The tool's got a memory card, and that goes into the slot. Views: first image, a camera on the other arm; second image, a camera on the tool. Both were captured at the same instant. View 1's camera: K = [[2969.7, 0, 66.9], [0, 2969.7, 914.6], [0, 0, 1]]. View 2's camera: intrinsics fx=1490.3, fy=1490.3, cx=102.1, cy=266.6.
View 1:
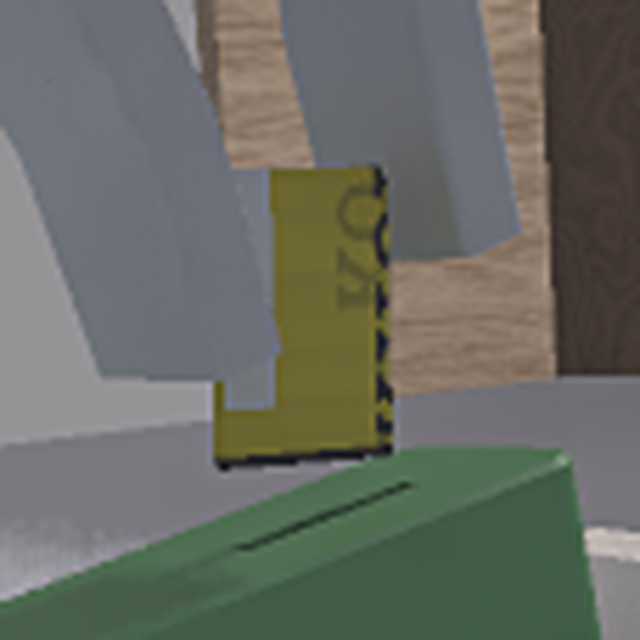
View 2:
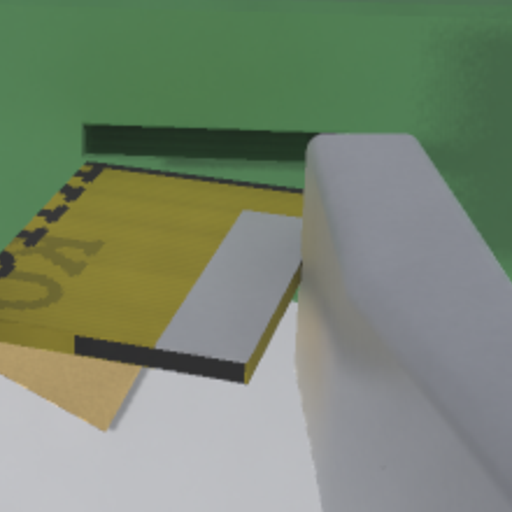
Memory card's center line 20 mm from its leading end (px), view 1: [301, 280]
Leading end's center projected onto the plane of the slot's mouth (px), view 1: [315, 515]
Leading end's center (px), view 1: [305, 463]
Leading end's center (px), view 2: [209, 186]
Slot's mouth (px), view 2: [213, 144]
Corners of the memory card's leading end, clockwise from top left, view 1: [214, 470], [380, 456], [392, 456], [226, 470]
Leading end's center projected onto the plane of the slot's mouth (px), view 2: [212, 161]
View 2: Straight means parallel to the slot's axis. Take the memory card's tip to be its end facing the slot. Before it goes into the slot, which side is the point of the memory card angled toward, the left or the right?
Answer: It's angled toward the right.
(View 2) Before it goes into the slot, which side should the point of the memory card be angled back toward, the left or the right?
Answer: It should be angled back toward the left.
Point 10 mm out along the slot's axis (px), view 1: [308, 428]
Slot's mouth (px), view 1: [325, 515]
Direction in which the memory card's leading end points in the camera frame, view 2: [0.33, -0.42, 0.84]
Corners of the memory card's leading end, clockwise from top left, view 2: [87, 160], [337, 192], [335, 213], [88, 180]
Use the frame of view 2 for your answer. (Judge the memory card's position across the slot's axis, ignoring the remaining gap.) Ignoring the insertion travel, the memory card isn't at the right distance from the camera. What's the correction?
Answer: Bring it closer to the camera.
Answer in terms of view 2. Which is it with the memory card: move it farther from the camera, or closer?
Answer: Move it closer to the camera, 1.7 mm.
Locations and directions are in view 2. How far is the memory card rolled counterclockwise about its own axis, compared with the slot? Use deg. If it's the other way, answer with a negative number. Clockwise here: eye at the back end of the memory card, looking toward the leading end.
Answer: 0
